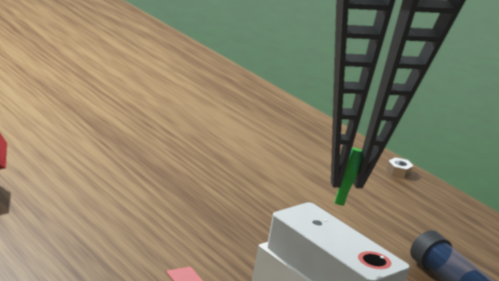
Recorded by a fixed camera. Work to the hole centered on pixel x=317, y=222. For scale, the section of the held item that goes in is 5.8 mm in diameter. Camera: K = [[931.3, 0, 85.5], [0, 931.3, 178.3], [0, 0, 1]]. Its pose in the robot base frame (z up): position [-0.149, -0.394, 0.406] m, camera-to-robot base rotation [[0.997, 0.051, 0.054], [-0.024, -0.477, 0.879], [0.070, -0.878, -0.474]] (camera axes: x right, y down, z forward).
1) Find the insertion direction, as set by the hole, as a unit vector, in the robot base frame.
[0.00, 0.00, -1.00]

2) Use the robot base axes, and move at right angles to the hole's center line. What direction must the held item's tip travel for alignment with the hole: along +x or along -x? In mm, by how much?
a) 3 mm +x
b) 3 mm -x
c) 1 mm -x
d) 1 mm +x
b

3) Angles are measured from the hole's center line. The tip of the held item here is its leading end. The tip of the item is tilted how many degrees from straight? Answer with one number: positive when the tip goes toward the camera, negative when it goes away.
+9°

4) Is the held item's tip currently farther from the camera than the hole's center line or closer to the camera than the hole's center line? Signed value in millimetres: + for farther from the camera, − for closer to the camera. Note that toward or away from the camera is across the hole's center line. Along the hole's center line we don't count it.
-17

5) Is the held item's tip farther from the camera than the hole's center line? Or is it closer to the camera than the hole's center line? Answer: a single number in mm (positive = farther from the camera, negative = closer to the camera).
-17

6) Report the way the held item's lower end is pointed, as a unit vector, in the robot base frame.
[-0.13, -0.13, -0.98]

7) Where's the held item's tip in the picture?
(339,203)

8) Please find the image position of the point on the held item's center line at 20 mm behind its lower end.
(350,170)

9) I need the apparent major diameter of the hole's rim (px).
11

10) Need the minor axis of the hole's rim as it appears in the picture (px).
5

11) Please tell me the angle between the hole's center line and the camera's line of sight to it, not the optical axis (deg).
61

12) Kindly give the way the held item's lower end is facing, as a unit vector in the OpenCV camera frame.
[-0.20, 0.92, 0.35]

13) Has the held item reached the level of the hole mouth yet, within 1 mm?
no

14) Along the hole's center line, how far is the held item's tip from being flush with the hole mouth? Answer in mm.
24 mm

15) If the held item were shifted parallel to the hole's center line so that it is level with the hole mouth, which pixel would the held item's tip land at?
(330,240)

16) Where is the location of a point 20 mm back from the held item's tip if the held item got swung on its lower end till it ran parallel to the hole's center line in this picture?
(346,171)

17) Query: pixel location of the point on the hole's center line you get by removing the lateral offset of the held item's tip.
(325,186)
